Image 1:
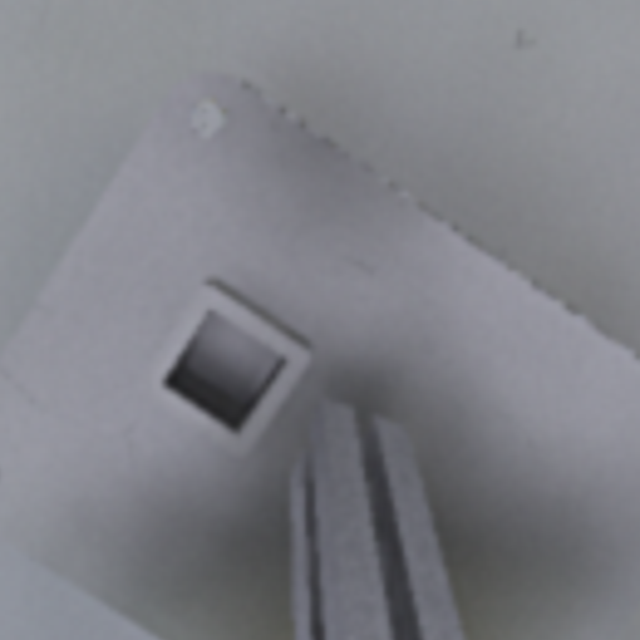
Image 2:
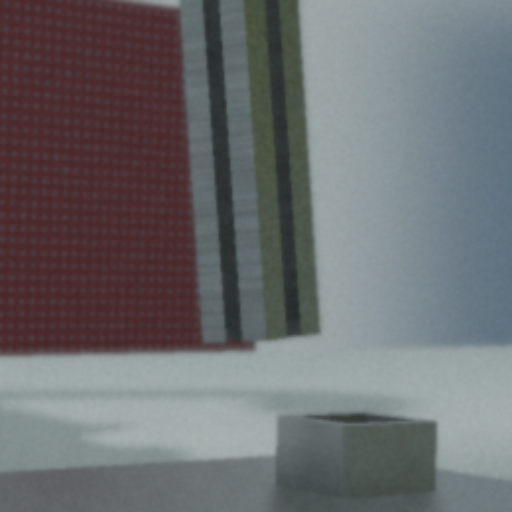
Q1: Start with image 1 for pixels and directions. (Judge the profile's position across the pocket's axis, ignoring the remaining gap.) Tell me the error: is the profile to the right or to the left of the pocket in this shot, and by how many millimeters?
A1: To the right, 14 millimeters

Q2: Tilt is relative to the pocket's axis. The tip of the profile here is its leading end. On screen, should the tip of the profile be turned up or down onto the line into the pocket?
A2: down

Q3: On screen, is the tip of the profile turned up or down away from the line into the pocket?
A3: up

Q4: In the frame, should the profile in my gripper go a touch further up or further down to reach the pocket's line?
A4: up

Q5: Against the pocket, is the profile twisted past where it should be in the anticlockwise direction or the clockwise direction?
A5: anticlockwise

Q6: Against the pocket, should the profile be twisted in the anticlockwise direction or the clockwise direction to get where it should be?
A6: clockwise

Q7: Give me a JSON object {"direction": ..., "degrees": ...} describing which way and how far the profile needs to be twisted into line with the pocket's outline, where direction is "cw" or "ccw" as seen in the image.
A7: {"direction": "cw", "degrees": 14}

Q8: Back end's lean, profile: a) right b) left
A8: a

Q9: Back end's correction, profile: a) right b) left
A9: b
